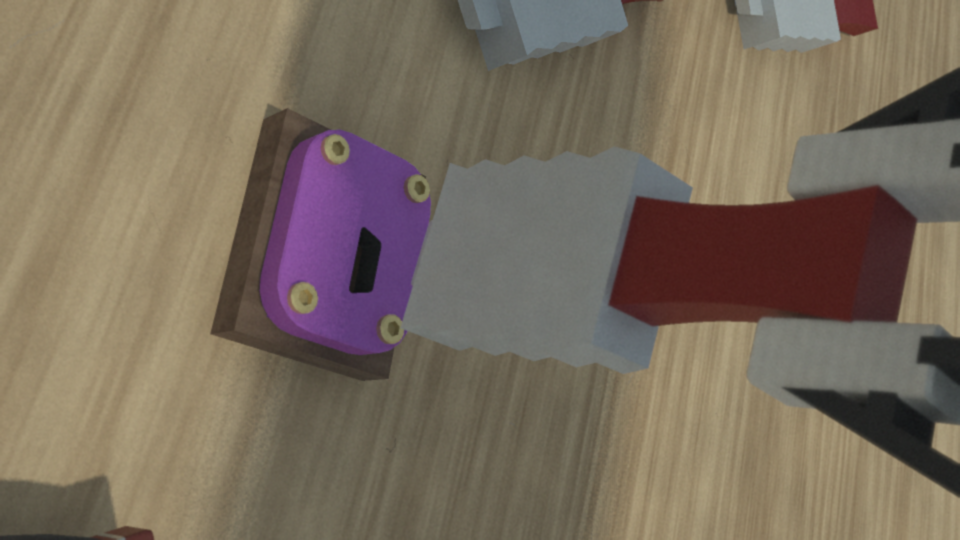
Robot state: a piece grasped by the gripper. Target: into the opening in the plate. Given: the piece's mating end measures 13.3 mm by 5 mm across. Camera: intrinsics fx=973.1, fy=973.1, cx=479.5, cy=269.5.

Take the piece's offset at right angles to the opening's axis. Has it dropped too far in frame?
Yes
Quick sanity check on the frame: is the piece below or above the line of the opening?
Below
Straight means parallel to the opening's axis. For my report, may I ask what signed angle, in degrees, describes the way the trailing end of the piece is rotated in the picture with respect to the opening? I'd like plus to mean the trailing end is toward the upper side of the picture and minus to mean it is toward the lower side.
-7.9°
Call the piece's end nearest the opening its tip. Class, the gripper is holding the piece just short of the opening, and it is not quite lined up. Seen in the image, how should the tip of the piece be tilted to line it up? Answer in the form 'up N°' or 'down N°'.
down 7.9°
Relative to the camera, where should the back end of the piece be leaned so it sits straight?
Away from the camera
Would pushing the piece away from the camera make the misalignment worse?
Yes
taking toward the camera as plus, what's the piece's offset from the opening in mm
-1.8 mm
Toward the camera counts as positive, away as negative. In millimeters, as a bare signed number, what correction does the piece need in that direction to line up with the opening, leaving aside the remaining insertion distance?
1.8
